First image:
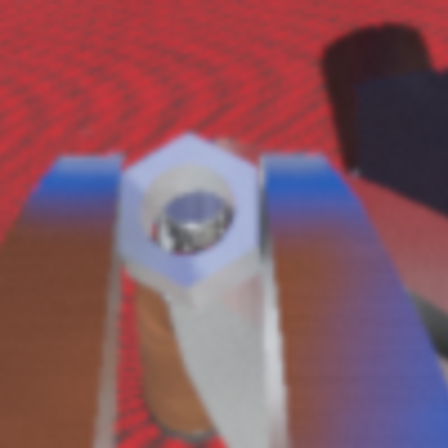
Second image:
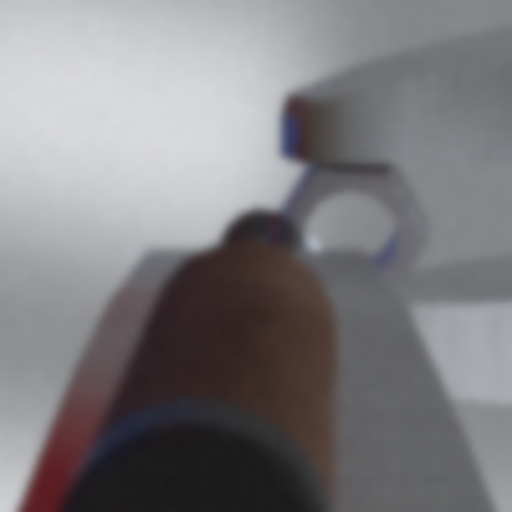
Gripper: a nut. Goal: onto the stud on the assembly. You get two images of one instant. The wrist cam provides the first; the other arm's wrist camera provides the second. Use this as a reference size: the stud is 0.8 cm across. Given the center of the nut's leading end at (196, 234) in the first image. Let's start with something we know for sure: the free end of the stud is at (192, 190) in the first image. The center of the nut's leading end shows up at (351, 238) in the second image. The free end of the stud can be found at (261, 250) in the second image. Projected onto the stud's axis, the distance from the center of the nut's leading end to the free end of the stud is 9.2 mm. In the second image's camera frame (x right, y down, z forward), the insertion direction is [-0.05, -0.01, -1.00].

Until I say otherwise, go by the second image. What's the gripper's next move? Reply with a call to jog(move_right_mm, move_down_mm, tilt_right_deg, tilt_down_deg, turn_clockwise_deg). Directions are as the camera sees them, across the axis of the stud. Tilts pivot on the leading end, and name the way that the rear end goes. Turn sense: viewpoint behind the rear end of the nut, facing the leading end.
jog(-8.0, -0.6, 0, 7, 0)
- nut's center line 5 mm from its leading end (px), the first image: (190, 215)
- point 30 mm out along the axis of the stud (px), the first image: (192, 61)
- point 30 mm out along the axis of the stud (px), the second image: (274, 192)
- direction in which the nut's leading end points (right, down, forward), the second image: [-0.05, 0.11, -0.99]
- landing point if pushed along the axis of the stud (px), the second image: (351, 258)
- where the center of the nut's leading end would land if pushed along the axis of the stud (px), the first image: (196, 267)
